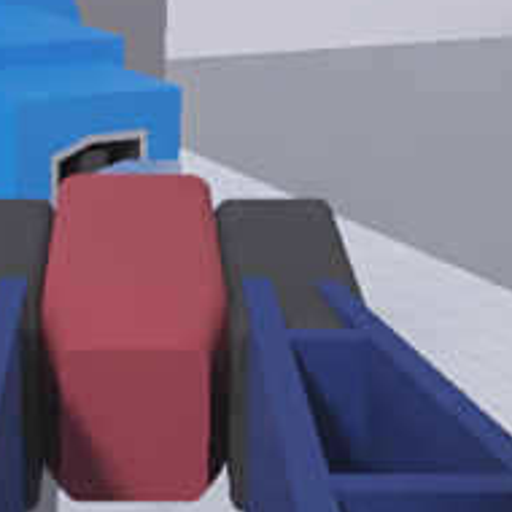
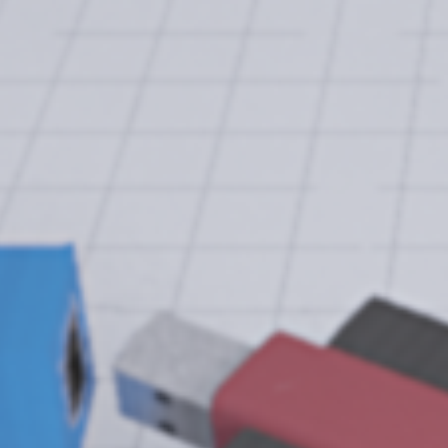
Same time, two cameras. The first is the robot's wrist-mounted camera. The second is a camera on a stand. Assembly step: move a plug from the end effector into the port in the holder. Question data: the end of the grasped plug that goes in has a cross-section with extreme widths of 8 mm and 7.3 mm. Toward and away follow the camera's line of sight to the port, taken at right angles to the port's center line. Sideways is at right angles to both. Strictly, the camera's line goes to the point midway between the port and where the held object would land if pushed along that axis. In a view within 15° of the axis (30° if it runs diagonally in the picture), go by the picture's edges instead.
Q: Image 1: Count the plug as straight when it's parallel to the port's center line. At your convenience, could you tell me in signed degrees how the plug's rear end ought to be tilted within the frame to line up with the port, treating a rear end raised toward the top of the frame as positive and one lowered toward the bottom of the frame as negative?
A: +15°
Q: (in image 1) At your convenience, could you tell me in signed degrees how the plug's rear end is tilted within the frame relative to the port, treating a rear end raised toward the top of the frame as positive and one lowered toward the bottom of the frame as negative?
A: -15°
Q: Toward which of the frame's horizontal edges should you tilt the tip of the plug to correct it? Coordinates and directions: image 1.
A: Toward the bottom edge
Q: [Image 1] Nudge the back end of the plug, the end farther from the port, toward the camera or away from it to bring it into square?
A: Away from it
